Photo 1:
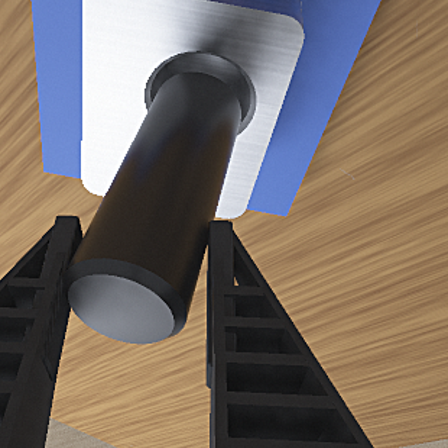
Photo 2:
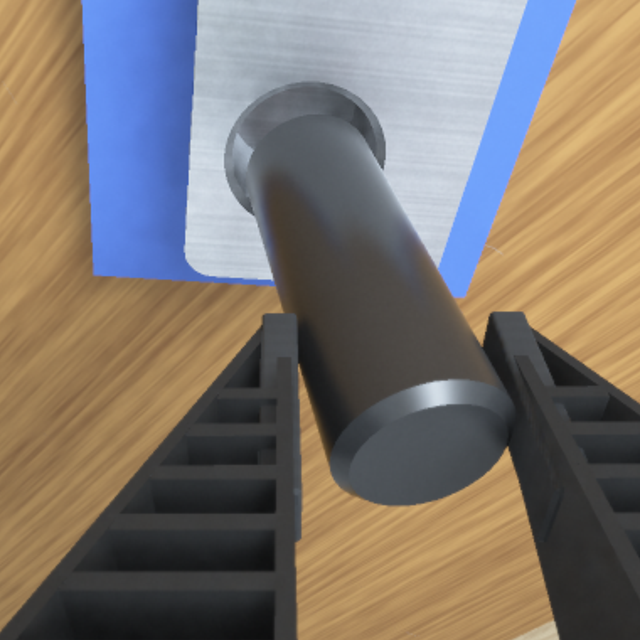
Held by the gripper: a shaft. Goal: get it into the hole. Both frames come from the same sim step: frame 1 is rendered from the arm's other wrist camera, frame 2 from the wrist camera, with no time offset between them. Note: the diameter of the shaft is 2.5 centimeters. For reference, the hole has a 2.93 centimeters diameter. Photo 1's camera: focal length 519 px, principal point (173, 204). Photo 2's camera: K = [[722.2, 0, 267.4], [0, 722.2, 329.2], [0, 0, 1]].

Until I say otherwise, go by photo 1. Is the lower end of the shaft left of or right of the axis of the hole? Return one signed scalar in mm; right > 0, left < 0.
0.0
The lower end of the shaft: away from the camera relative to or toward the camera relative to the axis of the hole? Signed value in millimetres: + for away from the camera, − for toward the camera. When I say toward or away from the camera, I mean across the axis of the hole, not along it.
0.0
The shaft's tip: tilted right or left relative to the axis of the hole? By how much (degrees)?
right, 7°
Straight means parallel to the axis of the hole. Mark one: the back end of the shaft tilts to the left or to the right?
left
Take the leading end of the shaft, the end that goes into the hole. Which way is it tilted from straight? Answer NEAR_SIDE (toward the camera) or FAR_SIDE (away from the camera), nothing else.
FAR_SIDE
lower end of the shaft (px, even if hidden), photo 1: (198, 108)
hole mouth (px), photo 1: (199, 102)
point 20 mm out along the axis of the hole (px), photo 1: (192, 146)
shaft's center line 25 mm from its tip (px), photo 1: (178, 161)
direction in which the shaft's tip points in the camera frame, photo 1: [0.24, -0.67, 0.71]
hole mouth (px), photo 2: (305, 161)
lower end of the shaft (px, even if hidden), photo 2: (306, 168)
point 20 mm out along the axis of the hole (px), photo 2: (316, 213)
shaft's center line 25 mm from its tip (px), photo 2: (338, 243)
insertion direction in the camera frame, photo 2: [-0.06, -0.65, 0.76]
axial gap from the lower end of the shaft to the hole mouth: 3.0 mm
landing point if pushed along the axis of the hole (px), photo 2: (305, 161)
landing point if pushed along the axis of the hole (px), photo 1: (199, 102)
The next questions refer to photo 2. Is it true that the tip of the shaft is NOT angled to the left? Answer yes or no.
no
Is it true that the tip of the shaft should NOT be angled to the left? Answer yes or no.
yes
